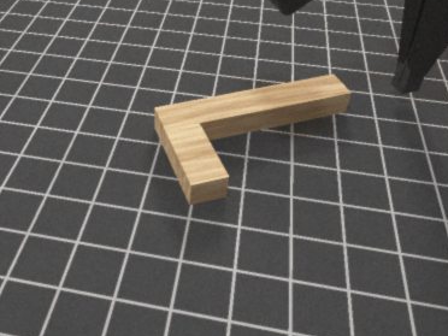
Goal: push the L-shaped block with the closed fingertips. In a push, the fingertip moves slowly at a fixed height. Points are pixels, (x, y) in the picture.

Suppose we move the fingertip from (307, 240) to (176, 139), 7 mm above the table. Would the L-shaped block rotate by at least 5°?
Yes
